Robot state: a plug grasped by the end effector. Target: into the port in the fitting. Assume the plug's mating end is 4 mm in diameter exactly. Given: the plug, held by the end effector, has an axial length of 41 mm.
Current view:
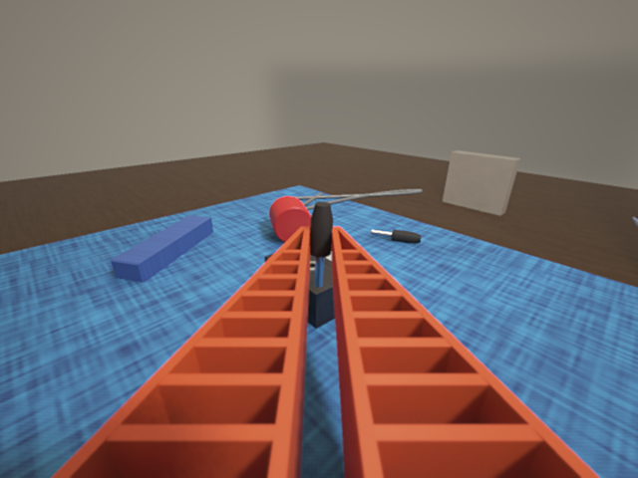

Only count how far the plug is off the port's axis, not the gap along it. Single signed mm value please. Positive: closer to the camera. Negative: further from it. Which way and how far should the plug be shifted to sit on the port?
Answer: -28.1
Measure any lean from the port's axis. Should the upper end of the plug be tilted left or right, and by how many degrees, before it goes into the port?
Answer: Left, 2 degrees
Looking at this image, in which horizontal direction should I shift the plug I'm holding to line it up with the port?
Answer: To the left.
